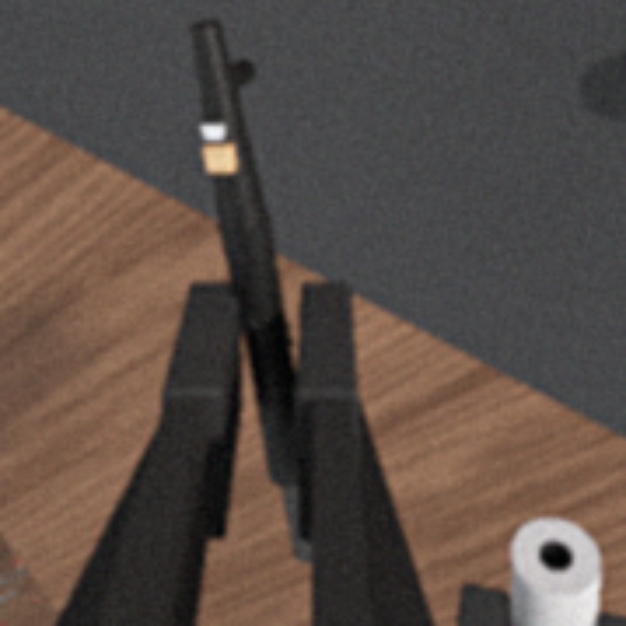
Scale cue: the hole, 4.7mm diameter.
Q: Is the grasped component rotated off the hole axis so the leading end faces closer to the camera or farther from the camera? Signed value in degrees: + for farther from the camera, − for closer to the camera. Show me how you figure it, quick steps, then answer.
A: If it were straight, the grasped component would be seen about 38° from end-on
It's seen about 49° from end-on
Its rear end leans 49 - 38 = 11° farther from the camera, so its leading end points closer to the camera
So: -11

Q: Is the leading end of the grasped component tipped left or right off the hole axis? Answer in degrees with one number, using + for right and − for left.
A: +6

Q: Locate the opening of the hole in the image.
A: (555, 556)

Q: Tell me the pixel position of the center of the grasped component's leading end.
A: (308, 551)

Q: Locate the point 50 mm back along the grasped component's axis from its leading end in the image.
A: (242, 212)

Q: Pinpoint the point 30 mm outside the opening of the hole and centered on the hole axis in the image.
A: (563, 383)

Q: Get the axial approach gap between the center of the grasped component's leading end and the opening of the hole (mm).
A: 0.6 mm

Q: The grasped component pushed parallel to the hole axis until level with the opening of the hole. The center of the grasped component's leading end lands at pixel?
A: (309, 554)
